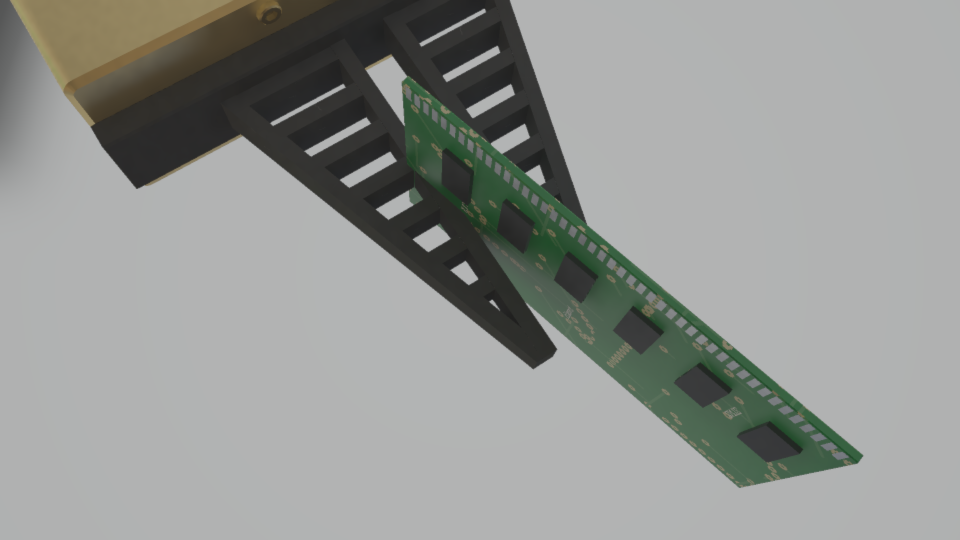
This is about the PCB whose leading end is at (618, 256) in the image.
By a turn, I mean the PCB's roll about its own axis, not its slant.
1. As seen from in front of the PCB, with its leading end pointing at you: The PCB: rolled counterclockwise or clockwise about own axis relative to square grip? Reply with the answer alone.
counterclockwise
